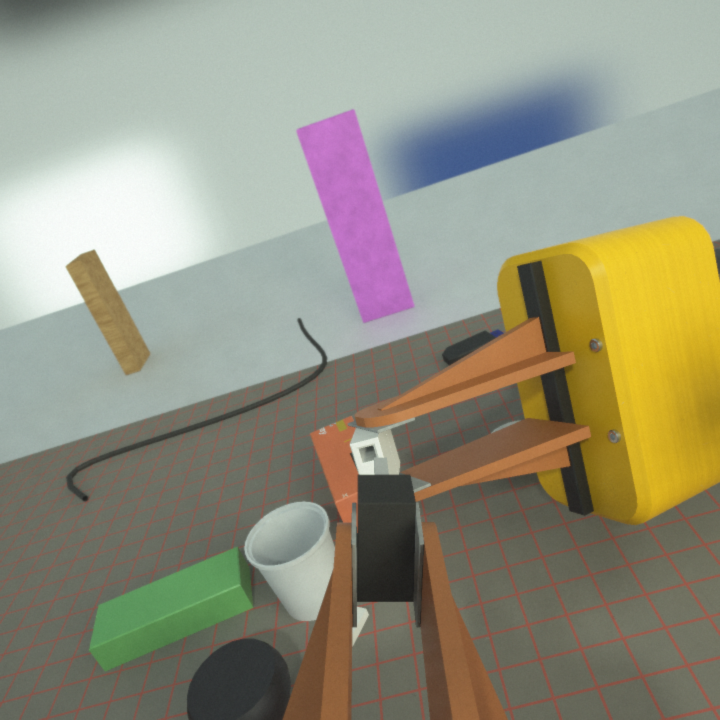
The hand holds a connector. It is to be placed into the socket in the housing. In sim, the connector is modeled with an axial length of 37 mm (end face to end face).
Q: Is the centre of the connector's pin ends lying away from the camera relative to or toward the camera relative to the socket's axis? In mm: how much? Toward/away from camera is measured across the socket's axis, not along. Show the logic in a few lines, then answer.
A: Tip at (380, 483), socket at (373, 472)
Gap along the axis ≈ 19.3 mm
Pushed straight in, it lands at (384, 461)
Its miss has a component of 13.6 px toward the camera
Scale that way ≈ 3.03 px/mm
Offset = 13.6 / 3.03 = 4.5 mm
So: toward, 4.5 mm
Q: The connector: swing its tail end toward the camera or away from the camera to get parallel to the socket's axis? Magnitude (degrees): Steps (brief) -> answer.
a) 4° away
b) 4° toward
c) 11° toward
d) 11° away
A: If it were straight, the connector would be seen about 21° from end-on
It's seen about 25° from end-on
Its tail end leans 25 - 21 = 4° away from the camera, so its tip points toward the camera
So: b
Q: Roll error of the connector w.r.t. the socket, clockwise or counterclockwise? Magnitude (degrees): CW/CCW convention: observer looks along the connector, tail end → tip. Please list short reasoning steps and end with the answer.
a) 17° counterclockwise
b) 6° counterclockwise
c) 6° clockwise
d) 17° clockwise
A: Across its tip, its midline runs from (373, 483) to (386, 483)
Matched to the socket, that would run from (374, 485) to (386, 481)
So it's rolled about 17° clockwise
So: d
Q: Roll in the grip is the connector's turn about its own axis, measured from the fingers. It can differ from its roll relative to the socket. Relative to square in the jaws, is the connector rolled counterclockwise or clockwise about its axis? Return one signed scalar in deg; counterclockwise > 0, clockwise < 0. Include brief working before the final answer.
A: Across its tip, its midline runs from (373, 483) to (386, 483)
Square in the fingers, that would run from (373, 483) to (386, 483)
So it's rolled about 0°
So: 0
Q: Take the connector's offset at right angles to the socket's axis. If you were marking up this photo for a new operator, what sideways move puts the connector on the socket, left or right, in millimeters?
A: Left, 2.8 mm
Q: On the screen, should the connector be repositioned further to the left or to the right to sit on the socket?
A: It should be repositioned further to the left.
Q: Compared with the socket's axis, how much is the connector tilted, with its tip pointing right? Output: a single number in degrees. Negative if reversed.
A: -7
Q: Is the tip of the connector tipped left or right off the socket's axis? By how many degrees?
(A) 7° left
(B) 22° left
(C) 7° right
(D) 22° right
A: A
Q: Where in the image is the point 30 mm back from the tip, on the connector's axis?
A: (384, 538)
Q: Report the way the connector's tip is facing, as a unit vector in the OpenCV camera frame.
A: [0.00, -0.24, 0.97]
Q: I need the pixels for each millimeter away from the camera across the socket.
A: 3.0
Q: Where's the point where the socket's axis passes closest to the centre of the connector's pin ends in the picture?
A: (367, 495)
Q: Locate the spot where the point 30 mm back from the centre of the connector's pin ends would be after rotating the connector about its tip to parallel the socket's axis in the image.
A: (371, 529)
